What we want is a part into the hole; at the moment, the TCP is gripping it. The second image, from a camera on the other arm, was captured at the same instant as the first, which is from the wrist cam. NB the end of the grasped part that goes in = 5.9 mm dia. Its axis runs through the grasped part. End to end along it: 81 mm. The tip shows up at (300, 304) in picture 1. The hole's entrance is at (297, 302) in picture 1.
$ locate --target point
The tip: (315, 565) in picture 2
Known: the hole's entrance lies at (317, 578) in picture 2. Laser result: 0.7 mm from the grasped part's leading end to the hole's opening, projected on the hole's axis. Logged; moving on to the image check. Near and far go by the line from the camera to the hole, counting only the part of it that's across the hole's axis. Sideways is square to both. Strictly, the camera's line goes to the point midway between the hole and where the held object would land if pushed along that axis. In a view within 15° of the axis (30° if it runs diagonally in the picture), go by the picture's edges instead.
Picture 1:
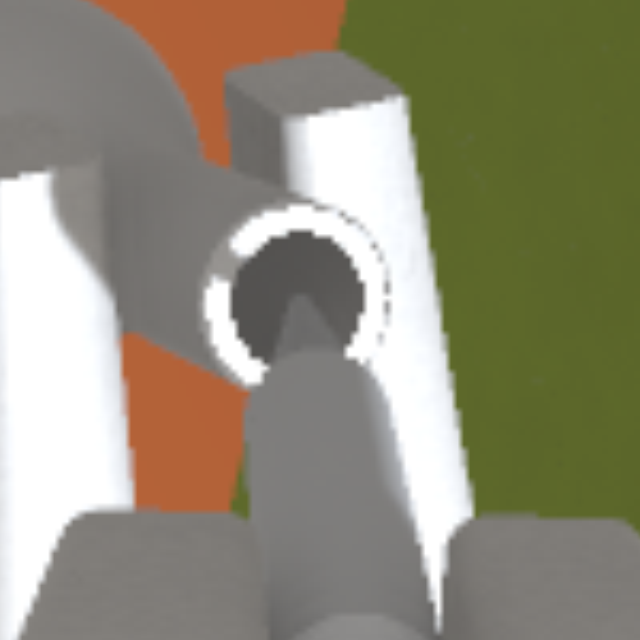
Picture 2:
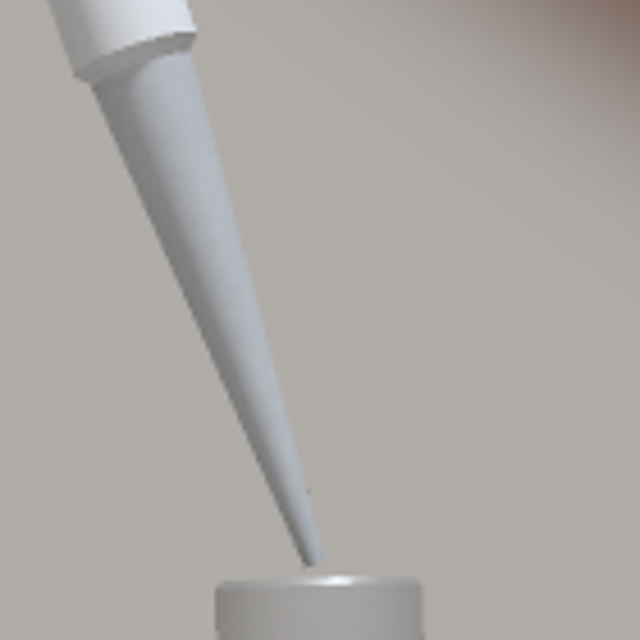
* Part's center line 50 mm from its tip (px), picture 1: (331, 519)
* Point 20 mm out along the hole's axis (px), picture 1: (420, 356)
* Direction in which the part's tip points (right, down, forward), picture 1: [-0.02, -0.01, 1.00]
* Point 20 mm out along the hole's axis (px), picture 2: (302, 215)
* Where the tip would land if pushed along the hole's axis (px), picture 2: (316, 578)
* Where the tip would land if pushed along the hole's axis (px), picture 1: (296, 303)
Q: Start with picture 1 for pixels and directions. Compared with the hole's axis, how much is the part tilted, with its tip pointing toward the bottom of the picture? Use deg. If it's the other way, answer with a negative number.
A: -9.4
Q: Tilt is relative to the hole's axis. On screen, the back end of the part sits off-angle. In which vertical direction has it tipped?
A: Down
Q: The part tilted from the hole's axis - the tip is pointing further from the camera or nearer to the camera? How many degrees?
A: Further, 14.5°
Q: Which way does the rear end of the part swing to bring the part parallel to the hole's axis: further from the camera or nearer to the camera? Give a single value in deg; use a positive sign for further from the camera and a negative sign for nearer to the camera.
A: +14.5
